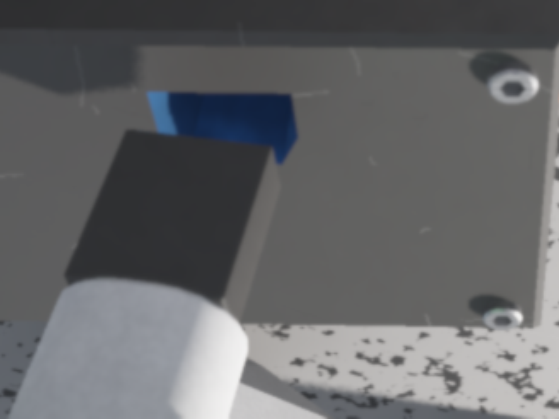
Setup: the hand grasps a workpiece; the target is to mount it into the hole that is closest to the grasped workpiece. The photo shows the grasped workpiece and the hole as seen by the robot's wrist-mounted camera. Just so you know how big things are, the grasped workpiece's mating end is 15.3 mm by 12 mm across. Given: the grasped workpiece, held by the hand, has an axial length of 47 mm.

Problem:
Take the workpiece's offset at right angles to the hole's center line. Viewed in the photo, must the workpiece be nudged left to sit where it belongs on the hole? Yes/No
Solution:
No
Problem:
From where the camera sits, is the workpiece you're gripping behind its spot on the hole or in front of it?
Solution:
In front
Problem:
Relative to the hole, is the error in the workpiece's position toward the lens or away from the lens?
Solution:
Toward the lens
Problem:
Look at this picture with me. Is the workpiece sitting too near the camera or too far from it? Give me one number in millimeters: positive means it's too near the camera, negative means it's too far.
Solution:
+3 mm
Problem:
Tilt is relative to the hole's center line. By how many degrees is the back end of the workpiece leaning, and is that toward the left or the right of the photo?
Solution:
6°, toward the left.
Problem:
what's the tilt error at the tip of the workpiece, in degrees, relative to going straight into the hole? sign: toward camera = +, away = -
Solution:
+5°
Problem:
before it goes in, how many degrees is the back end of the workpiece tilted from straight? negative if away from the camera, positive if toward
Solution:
-5°
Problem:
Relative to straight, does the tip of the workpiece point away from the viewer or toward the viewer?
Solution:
toward
